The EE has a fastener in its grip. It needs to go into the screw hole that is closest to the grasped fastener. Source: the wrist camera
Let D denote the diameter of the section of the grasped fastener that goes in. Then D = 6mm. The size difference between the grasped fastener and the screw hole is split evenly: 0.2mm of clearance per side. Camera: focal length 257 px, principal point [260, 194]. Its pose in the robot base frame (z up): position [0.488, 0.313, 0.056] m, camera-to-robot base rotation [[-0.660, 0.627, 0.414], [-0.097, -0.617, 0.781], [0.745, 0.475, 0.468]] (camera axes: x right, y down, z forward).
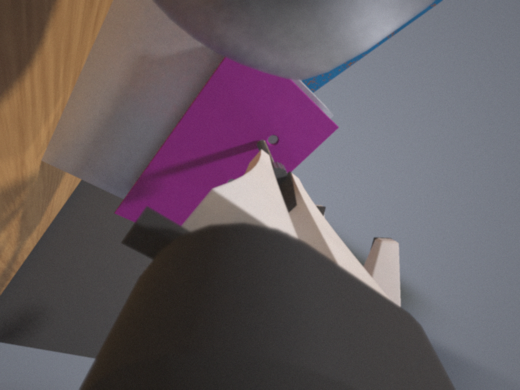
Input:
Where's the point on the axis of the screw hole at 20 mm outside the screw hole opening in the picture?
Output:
[277, 156]
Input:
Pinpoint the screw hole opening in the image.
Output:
[273, 140]
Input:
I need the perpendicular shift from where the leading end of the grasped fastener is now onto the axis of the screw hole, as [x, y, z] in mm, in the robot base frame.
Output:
[-6.1, 0.0, 4.6]
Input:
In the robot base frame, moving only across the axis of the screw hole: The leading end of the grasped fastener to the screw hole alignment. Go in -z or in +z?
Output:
+z
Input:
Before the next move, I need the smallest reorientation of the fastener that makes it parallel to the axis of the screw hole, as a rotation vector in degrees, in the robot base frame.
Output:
[10, 0, -1]
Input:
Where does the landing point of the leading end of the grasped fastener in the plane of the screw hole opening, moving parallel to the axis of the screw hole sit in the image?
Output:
[261, 143]
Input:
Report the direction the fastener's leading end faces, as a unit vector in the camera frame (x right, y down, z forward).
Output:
[-0.22, -0.70, 0.68]
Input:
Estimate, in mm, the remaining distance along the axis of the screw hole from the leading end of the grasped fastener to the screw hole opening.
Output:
1 mm
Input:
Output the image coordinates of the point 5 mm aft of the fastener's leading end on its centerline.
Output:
[263, 148]
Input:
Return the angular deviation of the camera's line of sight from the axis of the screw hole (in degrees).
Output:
28 degrees
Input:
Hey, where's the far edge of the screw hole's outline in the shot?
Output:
[274, 144]
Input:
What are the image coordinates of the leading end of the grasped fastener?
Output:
[261, 143]
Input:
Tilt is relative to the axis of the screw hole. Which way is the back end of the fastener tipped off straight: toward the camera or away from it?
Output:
The back end is tipped away from the camera.
